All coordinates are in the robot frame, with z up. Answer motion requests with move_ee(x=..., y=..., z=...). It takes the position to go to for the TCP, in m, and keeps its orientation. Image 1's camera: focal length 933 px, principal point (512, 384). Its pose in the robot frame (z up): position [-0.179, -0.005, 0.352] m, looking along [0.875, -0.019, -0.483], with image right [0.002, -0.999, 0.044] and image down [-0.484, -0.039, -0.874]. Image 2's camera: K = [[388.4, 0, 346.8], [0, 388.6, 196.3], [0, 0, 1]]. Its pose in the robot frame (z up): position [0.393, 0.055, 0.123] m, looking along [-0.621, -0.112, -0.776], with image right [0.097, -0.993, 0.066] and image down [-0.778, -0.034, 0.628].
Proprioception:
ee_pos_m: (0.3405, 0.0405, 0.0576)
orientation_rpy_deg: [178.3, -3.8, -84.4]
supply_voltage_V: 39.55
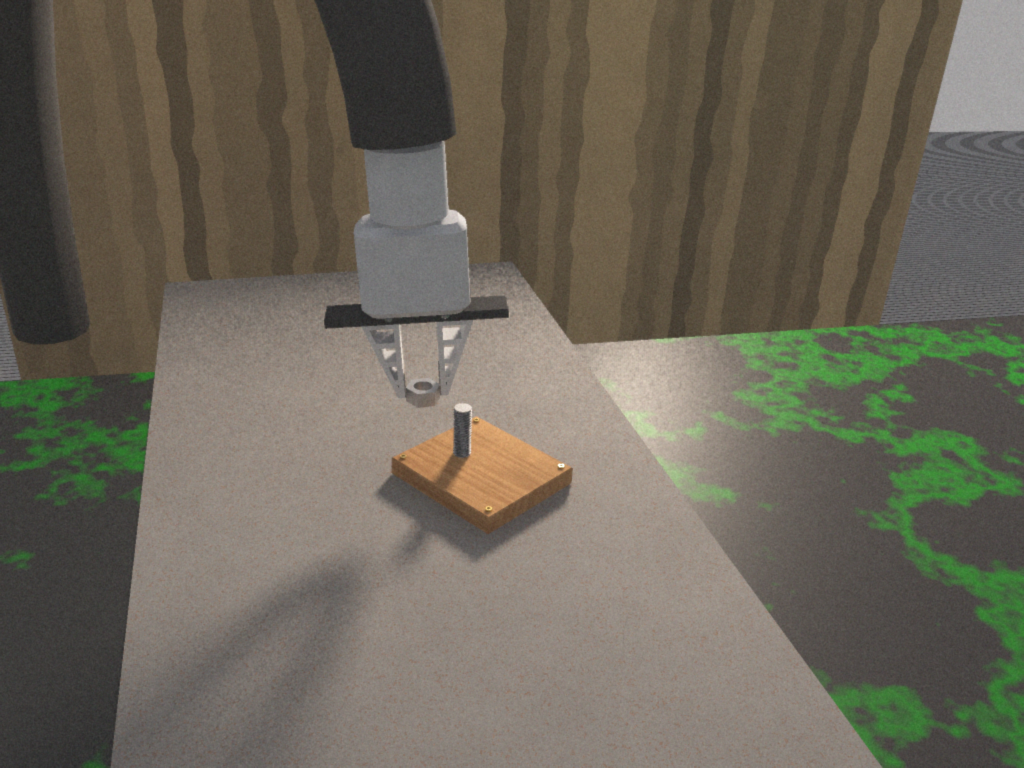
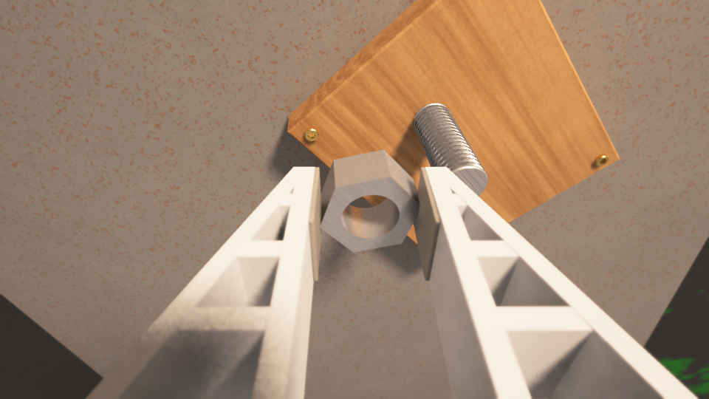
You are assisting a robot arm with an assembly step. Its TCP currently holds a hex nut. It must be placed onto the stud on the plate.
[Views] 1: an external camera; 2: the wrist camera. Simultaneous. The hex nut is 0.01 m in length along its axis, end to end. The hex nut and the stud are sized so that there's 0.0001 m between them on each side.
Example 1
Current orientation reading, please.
[178.3, -3.8, -84.4]

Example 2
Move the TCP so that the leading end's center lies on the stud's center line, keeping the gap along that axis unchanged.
move_ee(x=0.3394, y=0.0150, z=0.0576)
